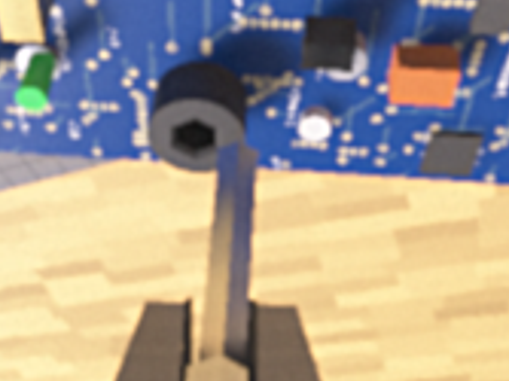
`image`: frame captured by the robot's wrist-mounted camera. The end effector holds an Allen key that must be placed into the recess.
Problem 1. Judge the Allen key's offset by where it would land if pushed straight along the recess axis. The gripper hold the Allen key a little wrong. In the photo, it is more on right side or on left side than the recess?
Right side
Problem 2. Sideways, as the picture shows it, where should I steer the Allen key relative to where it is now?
Further left
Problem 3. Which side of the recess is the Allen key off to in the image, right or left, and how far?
Right, 5.8 mm
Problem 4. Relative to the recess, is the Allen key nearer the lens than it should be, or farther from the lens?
Nearer
